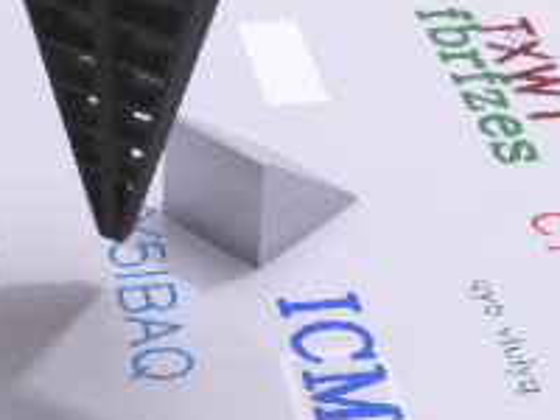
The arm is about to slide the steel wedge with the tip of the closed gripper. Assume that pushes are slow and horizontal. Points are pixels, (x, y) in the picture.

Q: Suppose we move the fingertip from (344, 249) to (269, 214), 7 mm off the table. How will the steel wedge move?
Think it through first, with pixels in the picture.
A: In the picture, it goes mostly left.
The center of mass is at (247, 183). Projected to the push's height, it's at (246, 200).
The push's line passes through the center of mass.
Pushing left, through the center of mass, slides it with almost no turn.
Answer: It slides along with almost no turn.
